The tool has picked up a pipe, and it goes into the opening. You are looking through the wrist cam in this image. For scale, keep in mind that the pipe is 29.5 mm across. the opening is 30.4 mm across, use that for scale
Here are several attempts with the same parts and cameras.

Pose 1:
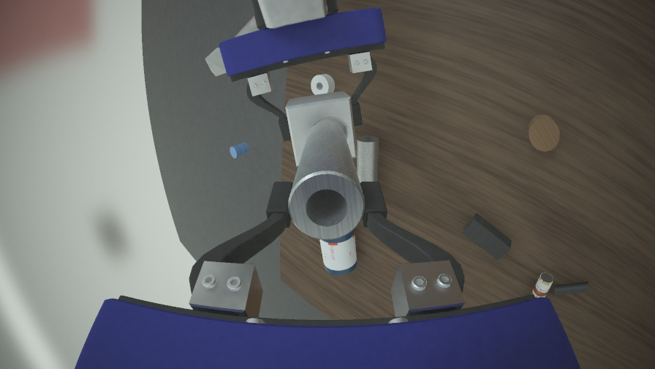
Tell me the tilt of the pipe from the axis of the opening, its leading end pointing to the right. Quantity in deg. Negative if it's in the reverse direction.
3
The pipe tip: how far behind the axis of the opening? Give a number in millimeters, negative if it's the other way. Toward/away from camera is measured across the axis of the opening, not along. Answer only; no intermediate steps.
-4.3
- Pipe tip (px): (326, 139)
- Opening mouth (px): (330, 136)

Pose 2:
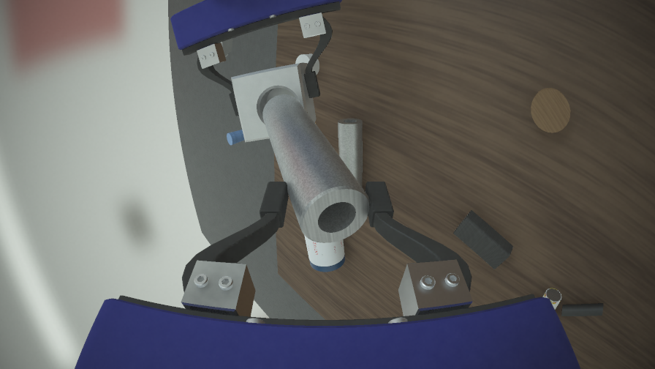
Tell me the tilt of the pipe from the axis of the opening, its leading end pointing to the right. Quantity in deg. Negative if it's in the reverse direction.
-21
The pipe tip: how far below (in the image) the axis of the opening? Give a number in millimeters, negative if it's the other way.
2.9
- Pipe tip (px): (282, 113)
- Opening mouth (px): (278, 107)

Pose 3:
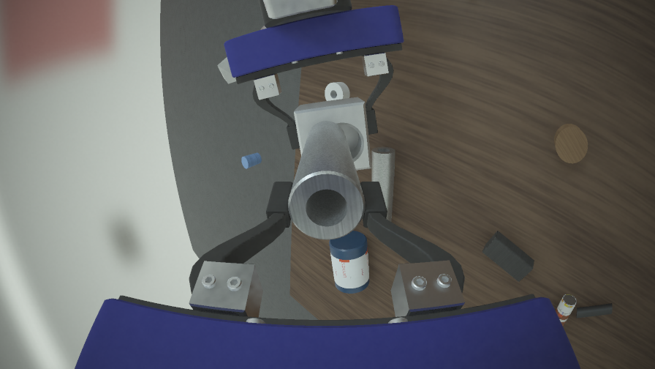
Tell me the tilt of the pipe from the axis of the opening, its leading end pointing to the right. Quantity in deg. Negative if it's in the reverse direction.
0
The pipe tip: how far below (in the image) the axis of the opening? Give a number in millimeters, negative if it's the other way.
-4.0
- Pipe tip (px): (326, 139)
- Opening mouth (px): (342, 144)

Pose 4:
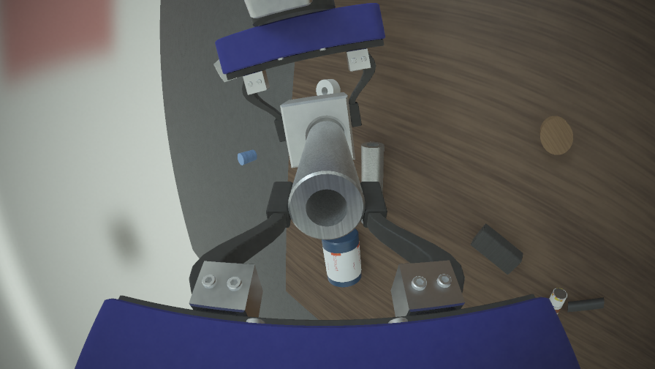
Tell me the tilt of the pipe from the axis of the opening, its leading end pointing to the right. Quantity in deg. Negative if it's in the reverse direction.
0
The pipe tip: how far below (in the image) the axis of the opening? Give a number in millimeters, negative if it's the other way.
0.0
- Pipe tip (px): (326, 139)
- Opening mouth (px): (326, 136)

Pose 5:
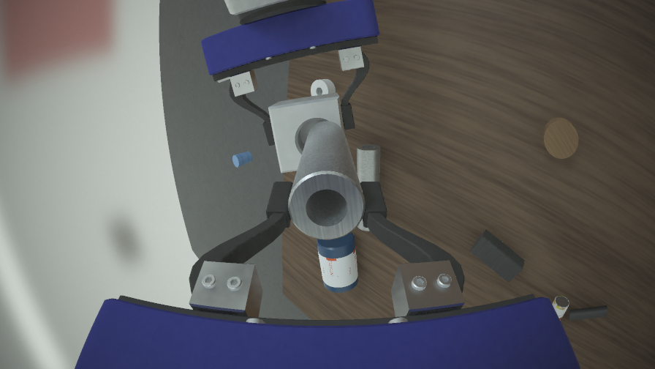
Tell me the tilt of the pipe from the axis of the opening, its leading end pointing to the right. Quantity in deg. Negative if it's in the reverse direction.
0
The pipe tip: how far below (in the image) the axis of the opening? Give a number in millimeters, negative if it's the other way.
0.1
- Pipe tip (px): (326, 139)
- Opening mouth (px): (317, 139)

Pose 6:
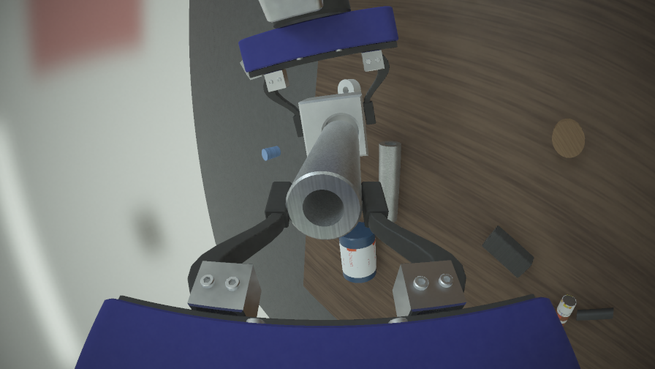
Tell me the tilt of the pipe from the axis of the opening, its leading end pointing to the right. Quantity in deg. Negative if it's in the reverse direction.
0
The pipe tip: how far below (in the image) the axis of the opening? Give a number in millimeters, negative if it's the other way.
0.0
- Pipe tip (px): (339, 139)
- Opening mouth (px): (341, 132)

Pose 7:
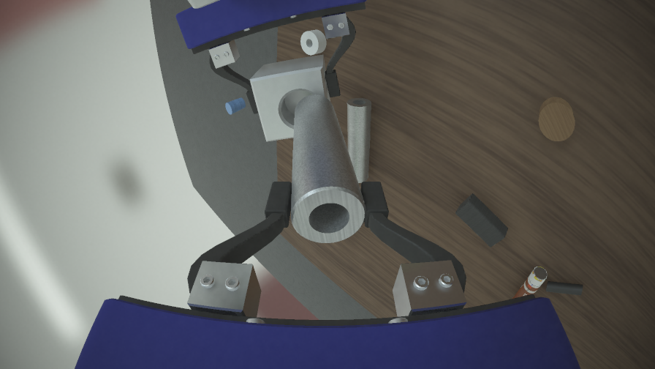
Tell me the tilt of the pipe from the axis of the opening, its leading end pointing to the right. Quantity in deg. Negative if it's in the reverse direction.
-5
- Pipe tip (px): (314, 113)
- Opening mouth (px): (300, 110)

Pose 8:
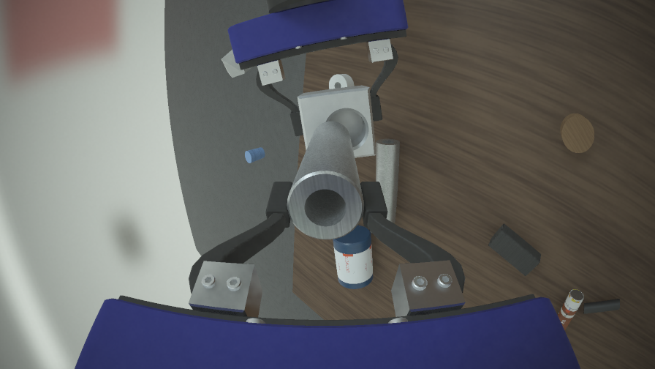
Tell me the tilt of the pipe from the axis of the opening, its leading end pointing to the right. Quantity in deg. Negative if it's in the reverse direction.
1
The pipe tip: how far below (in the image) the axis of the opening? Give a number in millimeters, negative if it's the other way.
7.5
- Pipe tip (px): (331, 140)
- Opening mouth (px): (346, 130)
